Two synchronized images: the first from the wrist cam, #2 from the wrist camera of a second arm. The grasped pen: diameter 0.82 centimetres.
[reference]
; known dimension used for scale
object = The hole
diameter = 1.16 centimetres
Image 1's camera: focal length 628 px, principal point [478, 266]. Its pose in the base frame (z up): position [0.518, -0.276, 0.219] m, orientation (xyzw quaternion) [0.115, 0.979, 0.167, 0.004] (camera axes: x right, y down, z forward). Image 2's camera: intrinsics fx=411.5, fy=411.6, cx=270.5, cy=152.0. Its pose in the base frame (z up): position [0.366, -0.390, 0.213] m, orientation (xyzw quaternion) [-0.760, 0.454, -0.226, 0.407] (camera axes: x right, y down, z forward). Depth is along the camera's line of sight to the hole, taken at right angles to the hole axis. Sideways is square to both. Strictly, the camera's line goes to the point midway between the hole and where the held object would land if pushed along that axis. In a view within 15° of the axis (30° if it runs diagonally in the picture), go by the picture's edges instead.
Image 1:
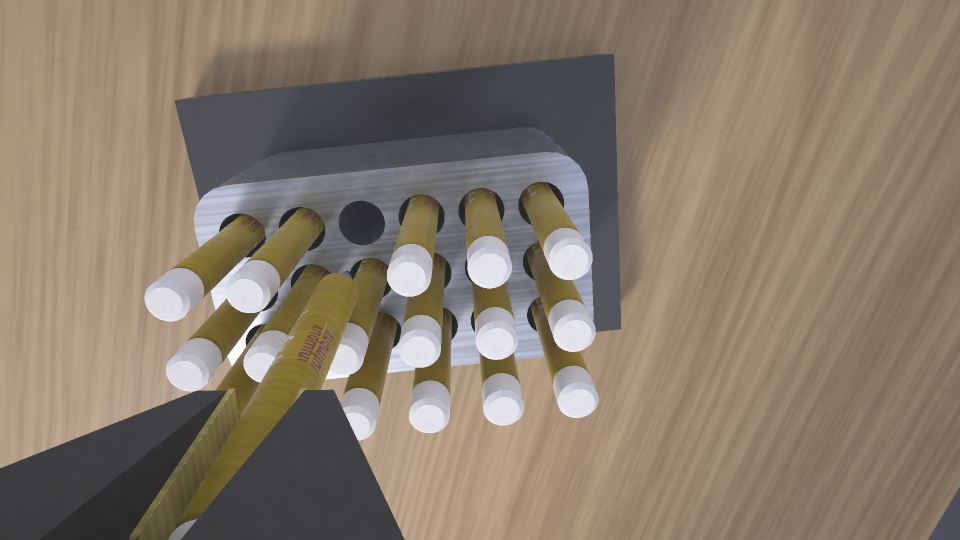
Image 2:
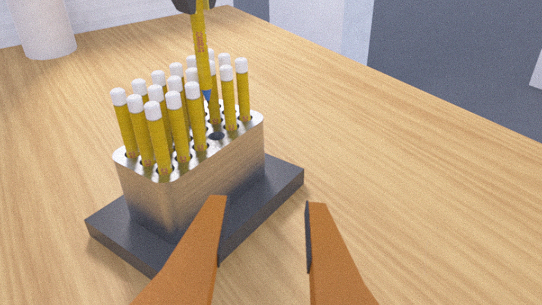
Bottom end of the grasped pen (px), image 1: [347, 272]
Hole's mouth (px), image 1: [361, 223]
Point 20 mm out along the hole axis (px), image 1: [348, 247]
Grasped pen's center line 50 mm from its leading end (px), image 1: [290, 389]
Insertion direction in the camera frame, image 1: [-0.03, -0.33, 0.94]
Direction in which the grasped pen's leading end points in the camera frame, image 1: [-0.03, -0.33, 0.94]
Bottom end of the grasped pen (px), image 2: [208, 103]
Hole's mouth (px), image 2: [216, 136]
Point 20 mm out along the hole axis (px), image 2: [213, 109]
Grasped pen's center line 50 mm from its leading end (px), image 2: [198, 26]
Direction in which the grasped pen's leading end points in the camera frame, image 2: [0.03, 0.82, 0.57]
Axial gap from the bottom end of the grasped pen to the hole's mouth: 22.4 mm
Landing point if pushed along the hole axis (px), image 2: [211, 133]
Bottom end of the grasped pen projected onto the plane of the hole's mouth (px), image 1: [362, 242]
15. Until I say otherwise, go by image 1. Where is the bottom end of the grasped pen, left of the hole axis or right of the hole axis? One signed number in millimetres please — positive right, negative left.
2.3
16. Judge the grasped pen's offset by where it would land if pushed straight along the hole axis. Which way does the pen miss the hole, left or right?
right
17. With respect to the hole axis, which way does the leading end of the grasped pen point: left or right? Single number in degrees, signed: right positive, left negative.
0
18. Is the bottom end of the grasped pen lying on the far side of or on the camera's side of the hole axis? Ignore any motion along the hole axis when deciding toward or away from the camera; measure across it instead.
Far side
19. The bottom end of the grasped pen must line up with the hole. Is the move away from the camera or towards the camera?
Towards
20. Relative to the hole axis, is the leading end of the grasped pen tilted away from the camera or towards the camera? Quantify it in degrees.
0°
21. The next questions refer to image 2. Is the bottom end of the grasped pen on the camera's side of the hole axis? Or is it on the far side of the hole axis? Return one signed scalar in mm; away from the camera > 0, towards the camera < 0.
4.1
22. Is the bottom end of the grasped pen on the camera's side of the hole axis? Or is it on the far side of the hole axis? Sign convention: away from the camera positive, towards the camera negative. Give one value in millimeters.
4.1
